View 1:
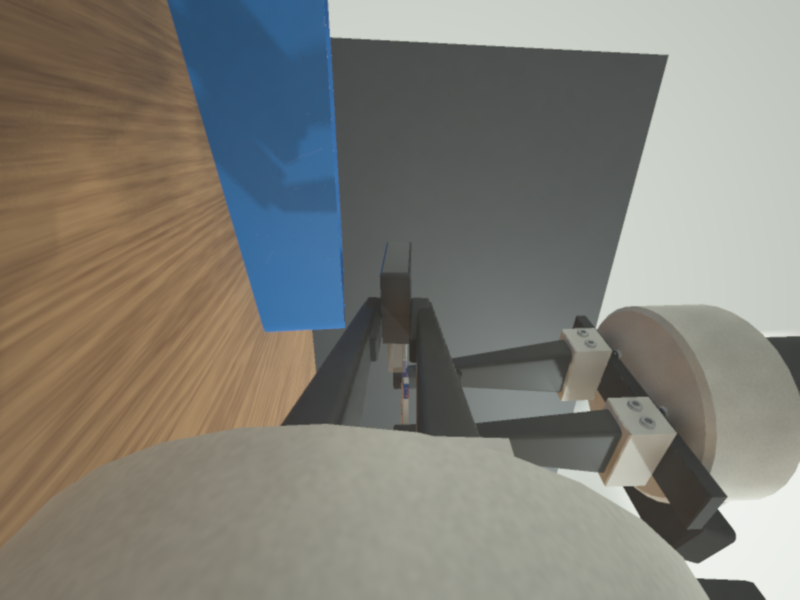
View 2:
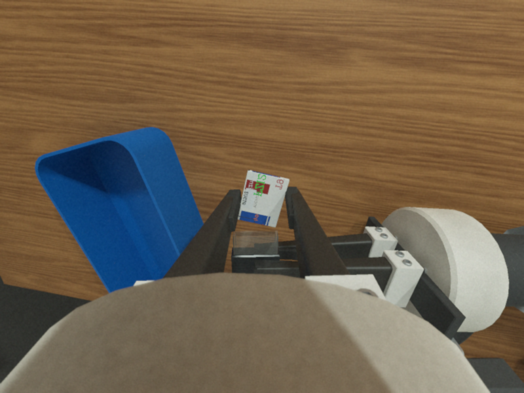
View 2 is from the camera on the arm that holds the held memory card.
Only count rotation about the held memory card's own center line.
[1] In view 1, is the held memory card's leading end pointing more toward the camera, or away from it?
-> toward
